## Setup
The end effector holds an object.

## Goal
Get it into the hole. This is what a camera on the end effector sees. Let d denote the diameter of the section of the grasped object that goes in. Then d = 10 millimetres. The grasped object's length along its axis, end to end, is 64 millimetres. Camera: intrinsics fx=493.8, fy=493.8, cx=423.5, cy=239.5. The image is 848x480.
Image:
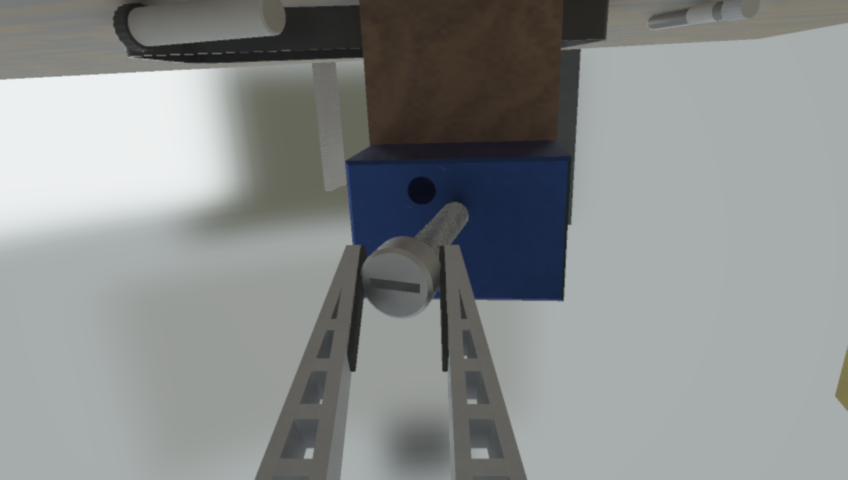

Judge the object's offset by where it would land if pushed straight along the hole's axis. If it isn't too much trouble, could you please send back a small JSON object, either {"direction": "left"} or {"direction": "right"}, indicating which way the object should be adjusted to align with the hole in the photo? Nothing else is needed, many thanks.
{"direction": "left"}
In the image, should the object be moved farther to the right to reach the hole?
No
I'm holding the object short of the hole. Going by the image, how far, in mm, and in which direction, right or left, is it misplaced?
13.6 mm, right
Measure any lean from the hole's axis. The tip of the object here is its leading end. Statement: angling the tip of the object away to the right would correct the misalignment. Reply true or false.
false
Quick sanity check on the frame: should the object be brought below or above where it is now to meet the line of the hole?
Above
